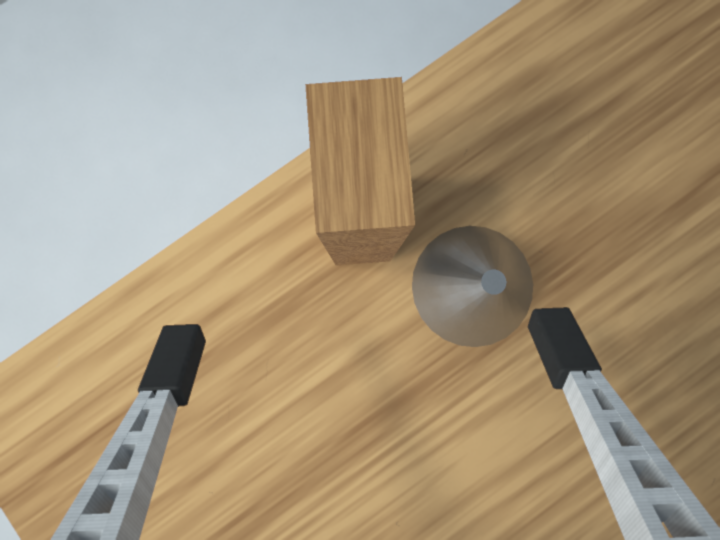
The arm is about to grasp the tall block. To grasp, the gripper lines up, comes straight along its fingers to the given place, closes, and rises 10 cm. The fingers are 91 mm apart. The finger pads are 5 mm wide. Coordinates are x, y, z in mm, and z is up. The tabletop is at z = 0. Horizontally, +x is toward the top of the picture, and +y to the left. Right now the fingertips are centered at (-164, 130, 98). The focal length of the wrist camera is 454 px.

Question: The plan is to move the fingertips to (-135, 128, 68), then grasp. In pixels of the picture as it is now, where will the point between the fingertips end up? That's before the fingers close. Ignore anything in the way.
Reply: (370, 239)

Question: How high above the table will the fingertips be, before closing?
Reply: 68 mm

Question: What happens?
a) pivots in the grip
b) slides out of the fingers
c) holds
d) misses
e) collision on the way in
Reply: c

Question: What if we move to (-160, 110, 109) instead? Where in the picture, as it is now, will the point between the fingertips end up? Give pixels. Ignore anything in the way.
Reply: (443, 312)

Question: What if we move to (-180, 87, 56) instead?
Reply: (481, 363)

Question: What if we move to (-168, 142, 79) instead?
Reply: (329, 334)

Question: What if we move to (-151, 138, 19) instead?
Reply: (346, 288)

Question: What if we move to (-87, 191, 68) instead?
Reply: (194, 107)

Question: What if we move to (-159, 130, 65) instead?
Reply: (365, 307)

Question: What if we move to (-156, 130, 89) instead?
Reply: (367, 297)

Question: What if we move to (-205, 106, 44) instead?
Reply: (427, 426)
